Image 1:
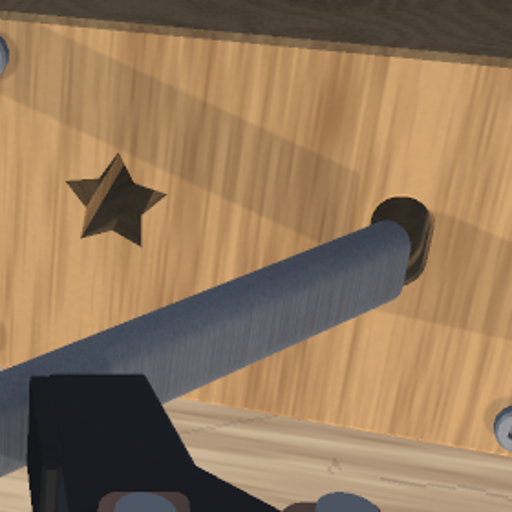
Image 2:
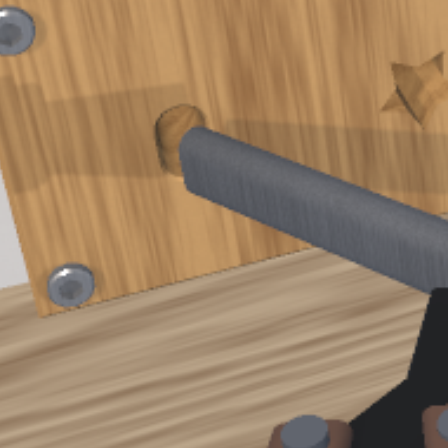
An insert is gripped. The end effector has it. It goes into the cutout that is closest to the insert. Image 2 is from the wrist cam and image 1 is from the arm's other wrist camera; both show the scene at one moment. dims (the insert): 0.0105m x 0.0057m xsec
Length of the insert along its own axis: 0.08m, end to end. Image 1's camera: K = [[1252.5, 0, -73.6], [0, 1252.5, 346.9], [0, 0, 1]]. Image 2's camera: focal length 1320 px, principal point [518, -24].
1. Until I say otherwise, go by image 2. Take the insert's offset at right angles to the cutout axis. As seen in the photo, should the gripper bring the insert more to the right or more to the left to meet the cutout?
It should bring it more to the left.

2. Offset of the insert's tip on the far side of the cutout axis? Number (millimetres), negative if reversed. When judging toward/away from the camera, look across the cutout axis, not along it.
-0.2

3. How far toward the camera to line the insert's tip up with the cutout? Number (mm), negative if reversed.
-0.2

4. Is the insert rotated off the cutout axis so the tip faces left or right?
left

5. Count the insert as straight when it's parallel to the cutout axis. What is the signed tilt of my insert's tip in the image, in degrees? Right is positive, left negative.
-34°
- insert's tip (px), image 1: [385, 261]
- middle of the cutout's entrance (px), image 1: [396, 241]
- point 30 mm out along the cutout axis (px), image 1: [389, 354]
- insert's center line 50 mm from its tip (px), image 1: [82, 389]
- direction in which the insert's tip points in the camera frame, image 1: [0.80, -0.29, 0.52]
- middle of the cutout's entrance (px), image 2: [184, 143]
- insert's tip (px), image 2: [197, 159]
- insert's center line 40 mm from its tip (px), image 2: [413, 247]
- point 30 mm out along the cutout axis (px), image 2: [214, 256]
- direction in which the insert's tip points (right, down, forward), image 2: [-0.81, -0.20, 0.56]
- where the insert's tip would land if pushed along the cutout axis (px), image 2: [191, 140]
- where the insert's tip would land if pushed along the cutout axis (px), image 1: [387, 242]

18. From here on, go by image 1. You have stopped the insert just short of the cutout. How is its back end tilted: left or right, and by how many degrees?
Left, 34°
